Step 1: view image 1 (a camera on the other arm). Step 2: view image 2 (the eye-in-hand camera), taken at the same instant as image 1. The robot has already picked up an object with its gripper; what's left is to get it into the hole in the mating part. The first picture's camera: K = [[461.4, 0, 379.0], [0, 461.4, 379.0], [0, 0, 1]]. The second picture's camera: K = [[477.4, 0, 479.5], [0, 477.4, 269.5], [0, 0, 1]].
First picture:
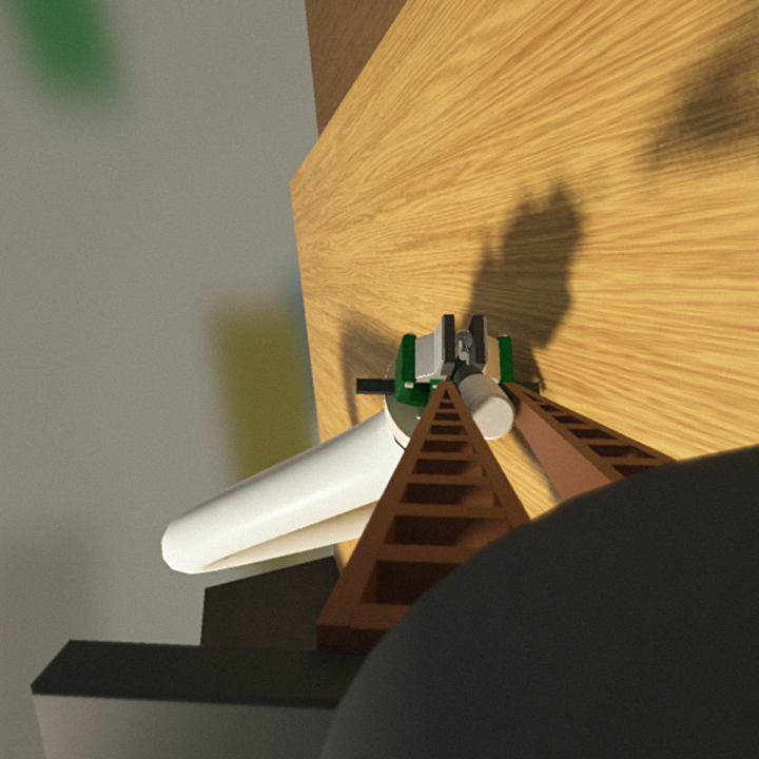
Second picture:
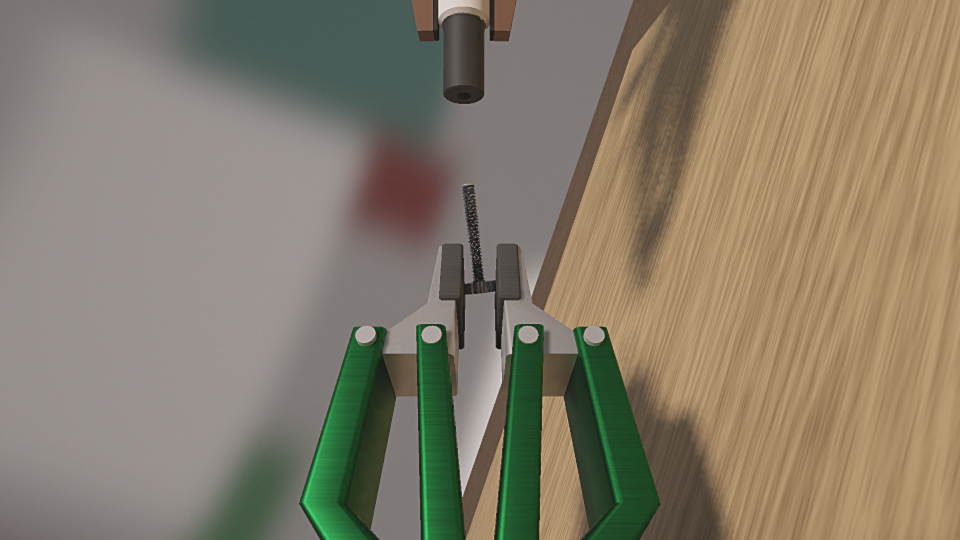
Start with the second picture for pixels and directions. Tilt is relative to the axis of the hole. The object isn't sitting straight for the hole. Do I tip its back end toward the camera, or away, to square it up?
Toward
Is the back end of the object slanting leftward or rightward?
It slants rightward.
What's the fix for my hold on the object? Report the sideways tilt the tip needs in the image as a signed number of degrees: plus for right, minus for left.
7°
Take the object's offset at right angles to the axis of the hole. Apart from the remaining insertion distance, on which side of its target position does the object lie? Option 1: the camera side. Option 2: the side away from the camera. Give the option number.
2
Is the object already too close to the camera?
No
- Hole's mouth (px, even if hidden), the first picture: [468, 379]
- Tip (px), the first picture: [463, 356]
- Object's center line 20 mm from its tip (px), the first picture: [463, 344]
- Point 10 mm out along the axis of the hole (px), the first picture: [465, 372]
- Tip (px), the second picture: [467, 184]
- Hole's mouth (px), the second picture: [463, 95]
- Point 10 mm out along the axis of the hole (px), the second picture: [463, 130]
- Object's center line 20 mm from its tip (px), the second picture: [475, 253]
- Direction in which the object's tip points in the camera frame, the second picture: [-0.12, -0.99, -0.01]
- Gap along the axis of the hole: 24.4 mm
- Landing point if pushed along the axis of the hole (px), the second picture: [468, 102]
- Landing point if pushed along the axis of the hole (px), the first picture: [472, 368]
